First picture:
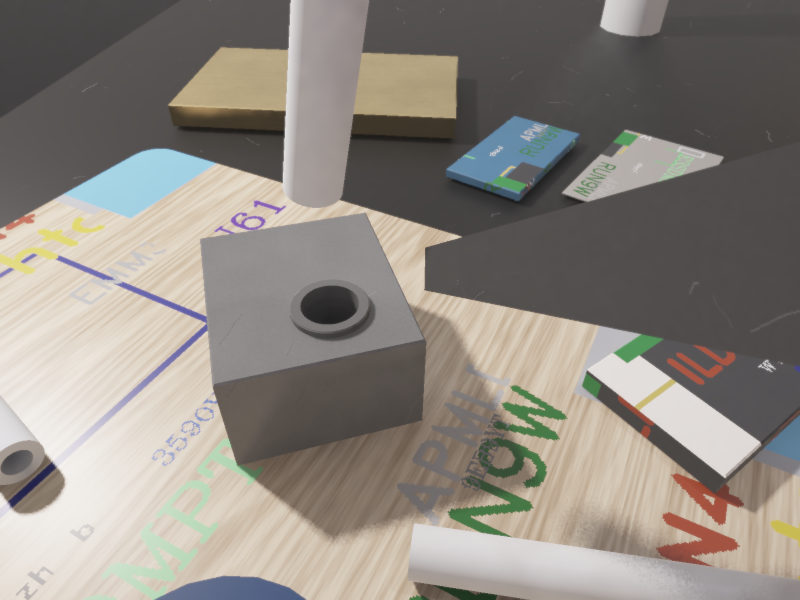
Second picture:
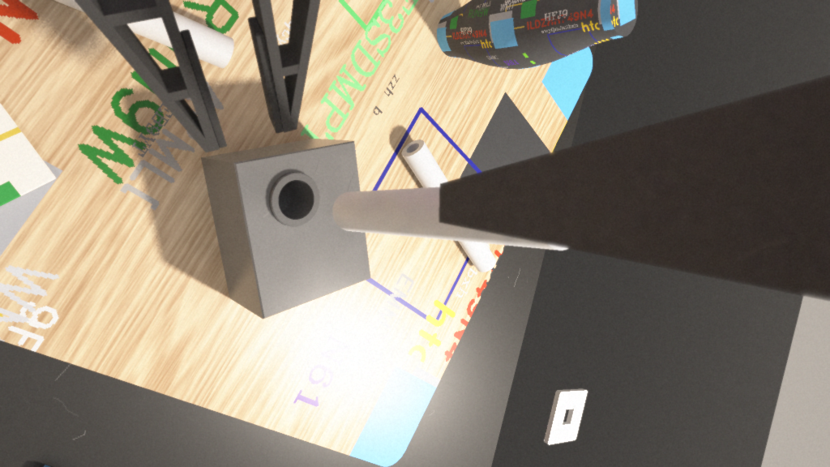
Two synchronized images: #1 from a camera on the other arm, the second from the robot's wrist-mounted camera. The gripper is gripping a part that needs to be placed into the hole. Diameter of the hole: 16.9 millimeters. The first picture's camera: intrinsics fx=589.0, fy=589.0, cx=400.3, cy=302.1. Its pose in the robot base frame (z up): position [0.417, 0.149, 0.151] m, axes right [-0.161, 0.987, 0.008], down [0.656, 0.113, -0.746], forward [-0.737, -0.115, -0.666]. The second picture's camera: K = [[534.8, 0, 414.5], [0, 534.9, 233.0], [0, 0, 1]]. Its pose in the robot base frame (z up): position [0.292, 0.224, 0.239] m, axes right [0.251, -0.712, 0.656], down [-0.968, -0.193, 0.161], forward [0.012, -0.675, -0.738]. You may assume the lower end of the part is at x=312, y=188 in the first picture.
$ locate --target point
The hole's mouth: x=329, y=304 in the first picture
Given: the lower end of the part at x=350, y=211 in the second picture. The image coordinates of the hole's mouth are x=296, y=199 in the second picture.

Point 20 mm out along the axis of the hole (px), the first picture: x=324, y=247
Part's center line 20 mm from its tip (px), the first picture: x=319, y=115
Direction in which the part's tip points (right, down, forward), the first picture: [-0.18, 0.66, 0.73]
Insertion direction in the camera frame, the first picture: [-0.01, 0.75, 0.67]
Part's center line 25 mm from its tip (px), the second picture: x=382, y=212
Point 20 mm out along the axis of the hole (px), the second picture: x=321, y=205
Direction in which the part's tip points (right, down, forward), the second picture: [-0.53, -0.04, 0.85]
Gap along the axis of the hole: 3.80 cm
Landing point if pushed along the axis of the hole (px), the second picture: x=299, y=199
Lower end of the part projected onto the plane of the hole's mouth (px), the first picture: x=324, y=304
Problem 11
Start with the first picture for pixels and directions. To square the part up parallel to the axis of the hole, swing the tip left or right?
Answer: Right
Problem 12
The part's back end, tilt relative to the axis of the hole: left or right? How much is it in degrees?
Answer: 9° right
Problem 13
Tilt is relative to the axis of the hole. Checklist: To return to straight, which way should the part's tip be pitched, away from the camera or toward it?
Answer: The tip should be pitched 8° toward the camera.
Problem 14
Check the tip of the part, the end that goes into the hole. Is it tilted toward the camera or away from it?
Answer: Away from it
